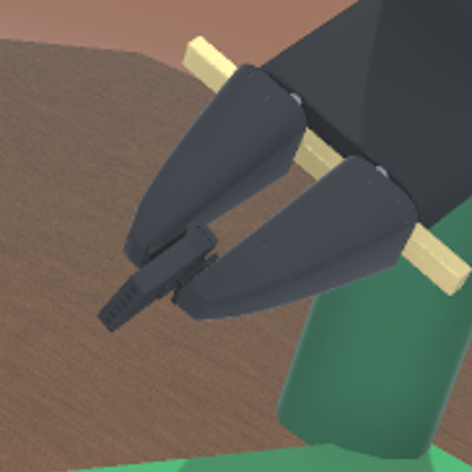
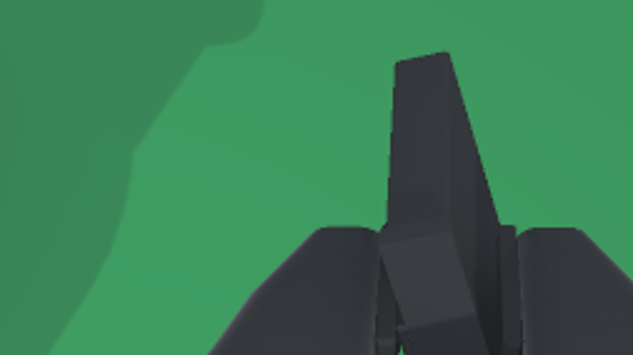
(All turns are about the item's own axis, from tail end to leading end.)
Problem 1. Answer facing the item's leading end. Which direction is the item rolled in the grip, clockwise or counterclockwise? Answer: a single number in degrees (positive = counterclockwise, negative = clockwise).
-14
